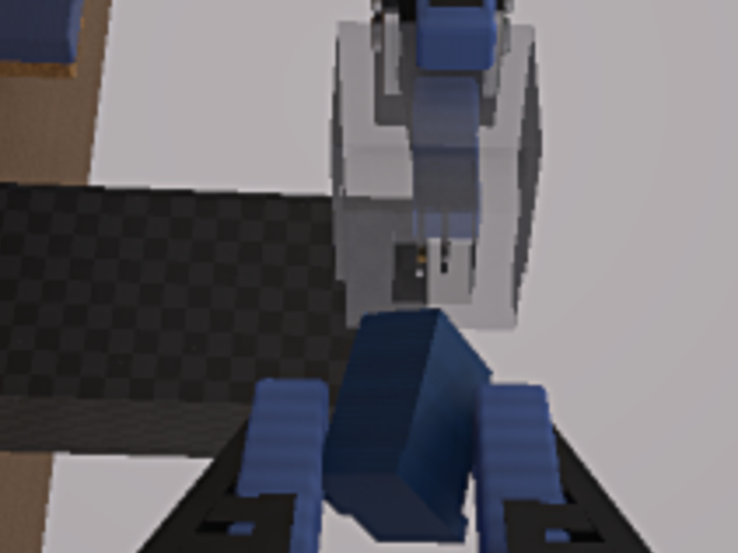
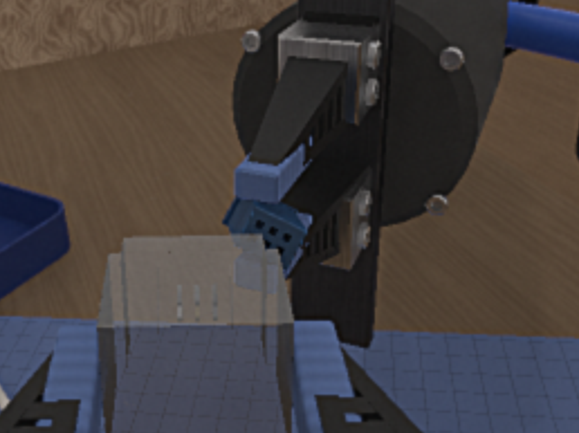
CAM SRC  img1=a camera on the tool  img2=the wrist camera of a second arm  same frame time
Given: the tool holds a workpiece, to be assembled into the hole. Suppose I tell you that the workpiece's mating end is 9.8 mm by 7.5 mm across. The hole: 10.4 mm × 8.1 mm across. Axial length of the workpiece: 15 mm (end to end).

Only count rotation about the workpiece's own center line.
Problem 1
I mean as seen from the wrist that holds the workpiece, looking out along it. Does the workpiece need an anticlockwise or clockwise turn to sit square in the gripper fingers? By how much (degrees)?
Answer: Clockwise, 29.1°
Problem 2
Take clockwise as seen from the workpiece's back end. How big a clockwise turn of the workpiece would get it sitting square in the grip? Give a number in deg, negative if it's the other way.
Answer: +29.1
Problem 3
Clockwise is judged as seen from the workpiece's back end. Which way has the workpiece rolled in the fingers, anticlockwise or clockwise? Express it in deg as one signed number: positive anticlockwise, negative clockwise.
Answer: +29.1
